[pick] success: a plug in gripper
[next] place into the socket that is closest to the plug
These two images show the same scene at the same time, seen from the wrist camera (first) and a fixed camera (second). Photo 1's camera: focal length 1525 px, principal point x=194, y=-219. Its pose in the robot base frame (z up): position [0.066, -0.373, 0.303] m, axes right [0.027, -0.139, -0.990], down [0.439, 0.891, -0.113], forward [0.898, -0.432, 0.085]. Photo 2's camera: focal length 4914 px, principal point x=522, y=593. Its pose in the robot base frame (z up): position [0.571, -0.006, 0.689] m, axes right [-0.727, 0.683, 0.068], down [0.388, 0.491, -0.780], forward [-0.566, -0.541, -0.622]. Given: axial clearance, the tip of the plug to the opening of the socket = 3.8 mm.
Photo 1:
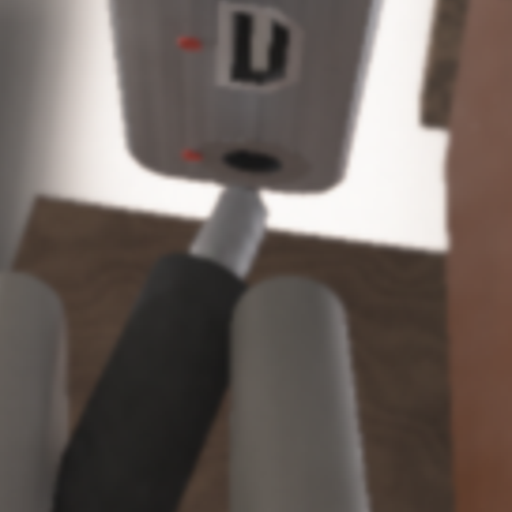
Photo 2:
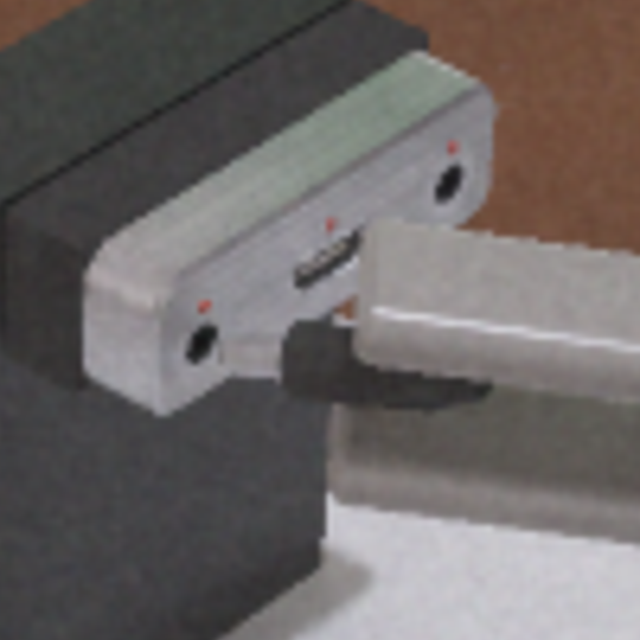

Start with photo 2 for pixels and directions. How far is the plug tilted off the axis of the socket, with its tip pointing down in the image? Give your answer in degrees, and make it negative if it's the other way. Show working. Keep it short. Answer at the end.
Tip at x=223, y=354
20 mm back along its center line: x=359, y=364
If it were straight, that would be at x=339, y=416
The difference has a component of 54.5 px up in the image
At about 7.64 px/mm, that's 54.5 / 7.64 = 7.1 mm
Its back end leans asin(7.1 / 20) = 21° that way, so its tip points down in the image
Answer: 21
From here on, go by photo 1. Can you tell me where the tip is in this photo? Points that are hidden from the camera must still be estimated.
x=246, y=198
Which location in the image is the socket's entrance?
x=251, y=161
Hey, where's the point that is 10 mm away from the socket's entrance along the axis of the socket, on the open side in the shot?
x=239, y=260
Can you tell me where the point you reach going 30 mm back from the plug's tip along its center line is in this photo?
x=122, y=476
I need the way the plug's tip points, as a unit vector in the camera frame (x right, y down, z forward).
[0.37, -0.58, 0.72]
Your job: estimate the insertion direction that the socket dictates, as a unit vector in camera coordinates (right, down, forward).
[0.14, -0.81, 0.56]
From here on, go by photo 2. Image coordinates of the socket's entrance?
x=201, y=343
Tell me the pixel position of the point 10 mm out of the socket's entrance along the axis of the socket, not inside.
x=259, y=373
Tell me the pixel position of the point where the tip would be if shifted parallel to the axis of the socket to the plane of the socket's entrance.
x=202, y=342
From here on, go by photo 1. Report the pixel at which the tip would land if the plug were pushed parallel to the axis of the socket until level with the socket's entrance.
x=251, y=161
